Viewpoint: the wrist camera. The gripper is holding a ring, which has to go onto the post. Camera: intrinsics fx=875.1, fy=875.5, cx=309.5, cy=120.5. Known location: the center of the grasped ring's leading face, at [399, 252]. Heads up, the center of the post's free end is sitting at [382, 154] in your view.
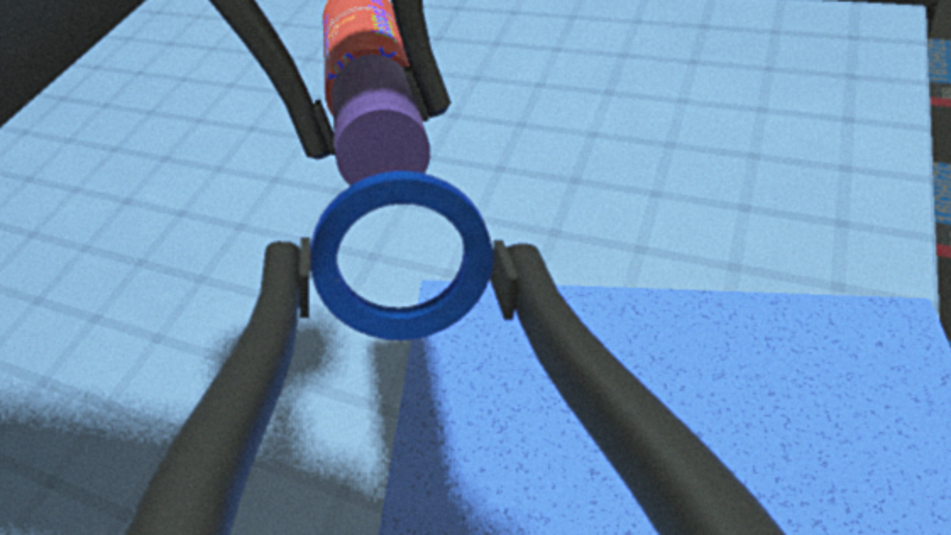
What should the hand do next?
It's lined up and straight, so guide it straight on.
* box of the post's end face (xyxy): [335, 109, 430, 197]
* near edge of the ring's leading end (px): [385, 171]
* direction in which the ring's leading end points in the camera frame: [0.01, -0.35, 0.94]
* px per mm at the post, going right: 3.9
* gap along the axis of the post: 52 mm
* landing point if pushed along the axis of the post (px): [382, 154]
